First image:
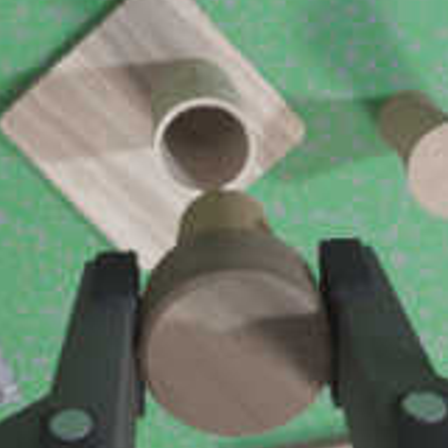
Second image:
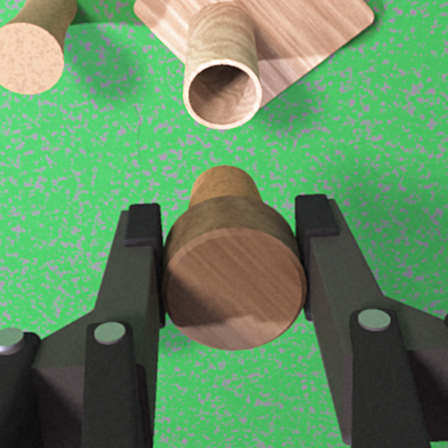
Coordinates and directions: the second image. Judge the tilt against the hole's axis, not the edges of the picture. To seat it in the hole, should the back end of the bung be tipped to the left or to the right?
left

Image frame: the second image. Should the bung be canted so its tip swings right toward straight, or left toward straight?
Right

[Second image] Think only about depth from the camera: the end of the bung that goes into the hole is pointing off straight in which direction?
Away from the camera

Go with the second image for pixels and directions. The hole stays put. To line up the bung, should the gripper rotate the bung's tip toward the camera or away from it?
Rotate the tip 7° toward the camera.
